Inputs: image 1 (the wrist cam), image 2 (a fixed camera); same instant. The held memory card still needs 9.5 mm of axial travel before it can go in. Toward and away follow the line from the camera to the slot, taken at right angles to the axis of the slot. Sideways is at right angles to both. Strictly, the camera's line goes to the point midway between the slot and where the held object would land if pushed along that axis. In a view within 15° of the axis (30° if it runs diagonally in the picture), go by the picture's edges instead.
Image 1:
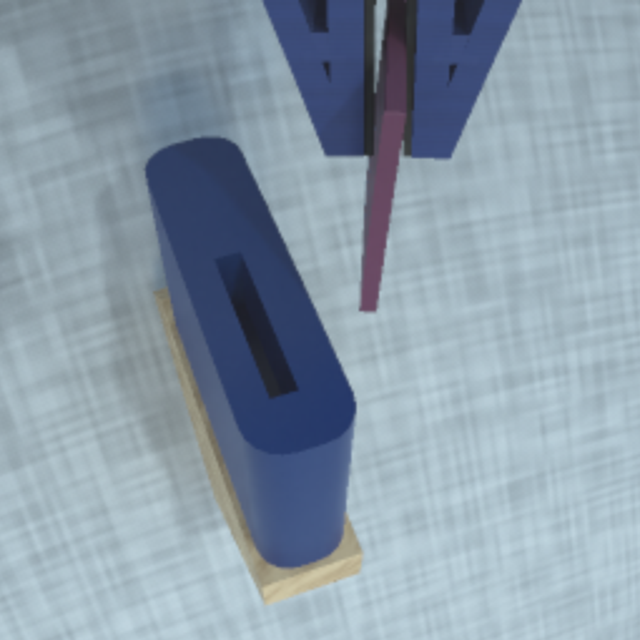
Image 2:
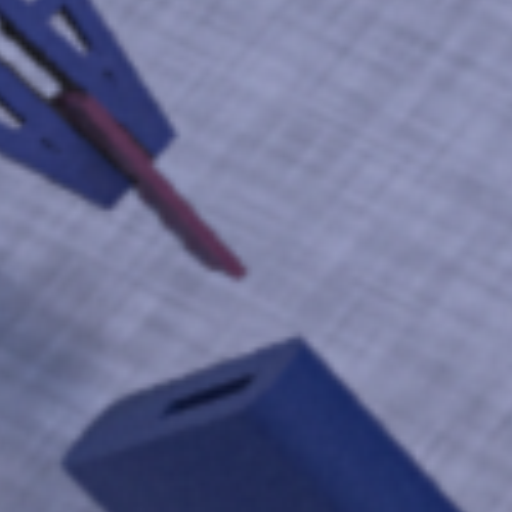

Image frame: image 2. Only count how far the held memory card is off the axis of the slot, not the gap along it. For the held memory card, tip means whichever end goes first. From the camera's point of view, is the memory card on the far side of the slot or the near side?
The far side

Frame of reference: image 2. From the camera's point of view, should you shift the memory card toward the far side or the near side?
The near side

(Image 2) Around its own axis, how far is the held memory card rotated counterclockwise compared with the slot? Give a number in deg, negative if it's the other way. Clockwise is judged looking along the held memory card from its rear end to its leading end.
-22.8
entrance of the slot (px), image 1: (254, 320)
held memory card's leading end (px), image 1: (370, 243)
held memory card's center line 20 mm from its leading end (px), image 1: (385, 129)
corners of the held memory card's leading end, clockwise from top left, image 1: (365, 182), (380, 183), (376, 313), (359, 312)
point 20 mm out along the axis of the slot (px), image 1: (246, 220)
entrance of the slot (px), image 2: (206, 396)
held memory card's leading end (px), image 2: (224, 268)
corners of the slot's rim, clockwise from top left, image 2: (171, 401), (259, 371), (243, 391), (155, 420)
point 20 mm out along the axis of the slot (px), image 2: (109, 292)
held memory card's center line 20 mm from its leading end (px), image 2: (128, 162)
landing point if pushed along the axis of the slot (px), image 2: (269, 318)
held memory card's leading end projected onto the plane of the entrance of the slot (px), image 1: (365, 288)
